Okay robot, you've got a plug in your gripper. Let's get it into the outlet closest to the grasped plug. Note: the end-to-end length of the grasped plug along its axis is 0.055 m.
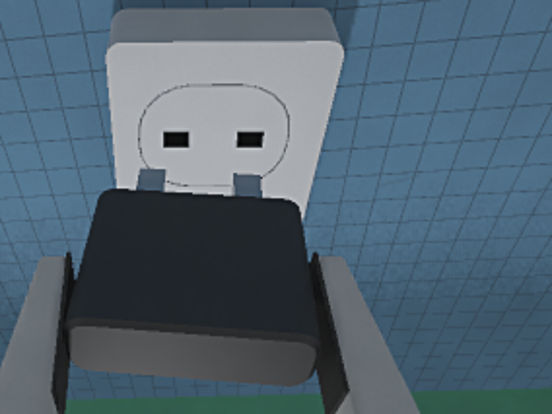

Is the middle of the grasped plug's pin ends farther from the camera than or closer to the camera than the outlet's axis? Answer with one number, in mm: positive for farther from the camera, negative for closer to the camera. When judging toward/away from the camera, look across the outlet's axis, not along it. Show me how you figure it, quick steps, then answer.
Tip at [199, 177], outlet at [213, 139]
Gap along the axis ≈ 37.3 mm
Pushed straight in, it lands at [196, 92]
Its miss has a component of 48.8 px closer to the camera
Scale that way ≈ 3.03 px/mm
Offset = 48.8 / 3.03 = 16.1 mm
Answer: -16.1
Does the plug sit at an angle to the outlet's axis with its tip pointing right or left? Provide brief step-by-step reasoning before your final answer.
Tip at [199, 177]
50 mm back along its center line: [190, 335]
If it were straight, that would be at [205, 352]
The difference has a component of 13.7 px left
At about 5.6 px/mm, that's 13.7 / 5.6 = 2.4 mm
Its tail end leans asin(2.4 / 50) = 3° that way, so its tip points right
Answer: right
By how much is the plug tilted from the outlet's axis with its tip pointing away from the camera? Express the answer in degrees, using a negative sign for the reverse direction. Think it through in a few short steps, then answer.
If it were straight, the plug would be seen about 39° from end-on
It's seen about 33° from end-on
Its tail end leans 39 - 33 = 6° closer to the camera, so its tip points farther from the camera
Answer: +6
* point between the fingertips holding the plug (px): [190, 270]
